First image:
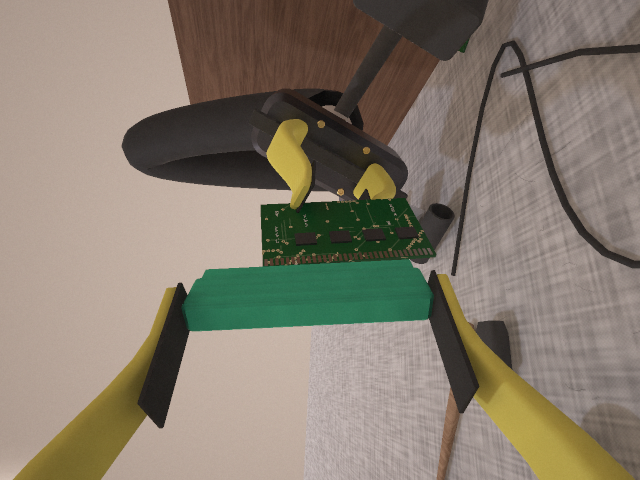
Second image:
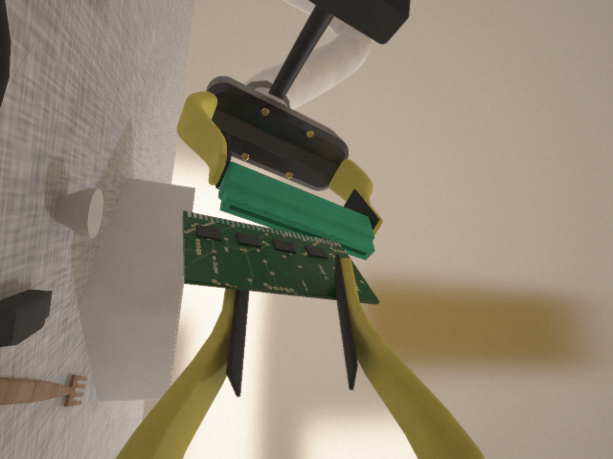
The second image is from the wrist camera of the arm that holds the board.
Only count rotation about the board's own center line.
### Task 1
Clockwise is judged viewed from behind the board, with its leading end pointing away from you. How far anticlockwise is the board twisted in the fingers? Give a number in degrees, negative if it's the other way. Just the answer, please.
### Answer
-26
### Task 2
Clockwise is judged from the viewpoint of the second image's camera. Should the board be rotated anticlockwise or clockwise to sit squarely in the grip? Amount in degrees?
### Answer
anticlockwise, 26°
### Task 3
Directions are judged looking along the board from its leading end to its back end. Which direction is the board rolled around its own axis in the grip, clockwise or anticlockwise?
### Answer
anticlockwise
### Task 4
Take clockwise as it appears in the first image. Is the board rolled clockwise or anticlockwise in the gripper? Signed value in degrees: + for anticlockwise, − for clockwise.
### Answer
26
